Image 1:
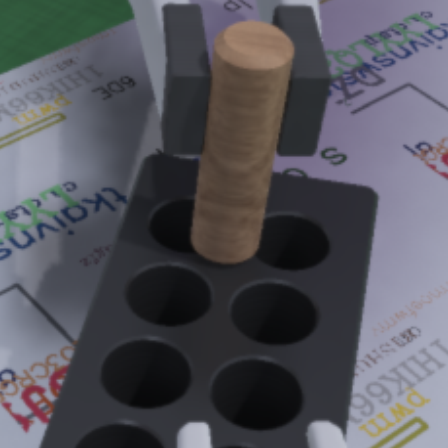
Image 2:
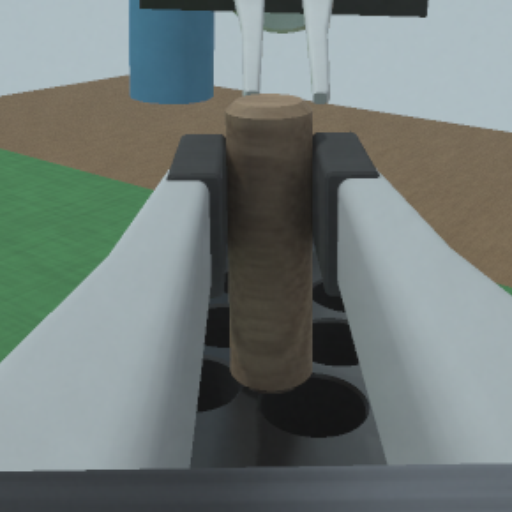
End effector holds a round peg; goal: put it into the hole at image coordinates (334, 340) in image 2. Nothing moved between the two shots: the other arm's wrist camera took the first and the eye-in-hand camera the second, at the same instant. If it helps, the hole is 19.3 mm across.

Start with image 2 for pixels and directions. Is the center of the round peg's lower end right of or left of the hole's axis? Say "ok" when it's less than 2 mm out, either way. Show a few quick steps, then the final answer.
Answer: Bottom at (271, 376), hole at (334, 340)
Gap along the axis ≈ 0.4 mm
Pushed straight in, it lands at (271, 377)
Its miss has a component of 61.6 px left
Scale that way ≈ 4.92 px/mm
Offset = 61.6 / 4.92 = 12.5 mm
Answer: left

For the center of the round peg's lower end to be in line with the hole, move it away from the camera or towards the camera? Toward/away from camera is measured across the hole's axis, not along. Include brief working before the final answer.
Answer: Image 2: bottom at (271, 376), hole at (334, 340)
Image 1: bottom at (224, 245), hole at (169, 293)
Let g be the gap along the axis, d the offset away from image 2's camera, and s the offset to the right in image 2
s ≈ -12.5 mm
In image 2 it looks -7.5 mm out along the axis: 0.88 g + 0.47 d + 0.02 s = -7.5
In image 1 it looks 11.8 mm out along the axis: 0.7 g - 0.71 d - 0.01 s = 11.8
Solving: g = 0.4 mm, d = -16.1 mm
Answer: away

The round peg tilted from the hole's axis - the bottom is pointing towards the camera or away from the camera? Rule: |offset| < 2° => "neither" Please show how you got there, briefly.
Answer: If it were straight, the round peg would be seen about 59° from end-on
It's seen about 59° from end-on
Its tail end leans 59 - 59 = 0°
Answer: neither
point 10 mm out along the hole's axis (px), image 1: (170, 260)
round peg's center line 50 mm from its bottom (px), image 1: (252, 59)
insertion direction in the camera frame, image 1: [0.00, 0.63, 0.78]
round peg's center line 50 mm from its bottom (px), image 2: (269, 125)
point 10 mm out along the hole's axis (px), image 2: (336, 296)
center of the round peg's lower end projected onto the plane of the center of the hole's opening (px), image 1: (223, 246)
